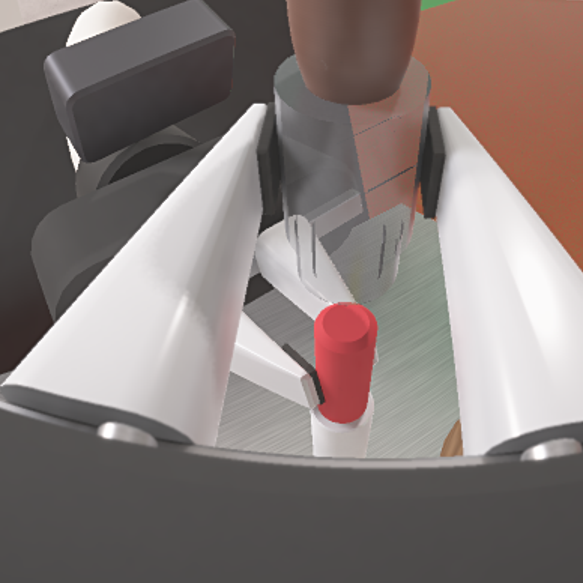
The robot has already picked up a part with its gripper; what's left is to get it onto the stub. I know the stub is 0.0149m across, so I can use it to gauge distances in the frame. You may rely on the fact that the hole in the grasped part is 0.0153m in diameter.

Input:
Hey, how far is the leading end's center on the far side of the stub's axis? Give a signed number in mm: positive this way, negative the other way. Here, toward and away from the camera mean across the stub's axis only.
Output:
6
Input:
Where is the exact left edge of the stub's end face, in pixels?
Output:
(322, 321)
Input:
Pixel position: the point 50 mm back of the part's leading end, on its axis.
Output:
(352, 67)
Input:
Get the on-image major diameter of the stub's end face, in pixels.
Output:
47 px
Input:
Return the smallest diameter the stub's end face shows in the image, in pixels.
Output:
38 px
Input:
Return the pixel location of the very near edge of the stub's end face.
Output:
(345, 342)
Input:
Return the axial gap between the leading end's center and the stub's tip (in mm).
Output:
14 mm
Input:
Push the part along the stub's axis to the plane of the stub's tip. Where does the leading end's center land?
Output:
(346, 301)
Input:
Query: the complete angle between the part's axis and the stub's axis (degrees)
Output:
0.0°
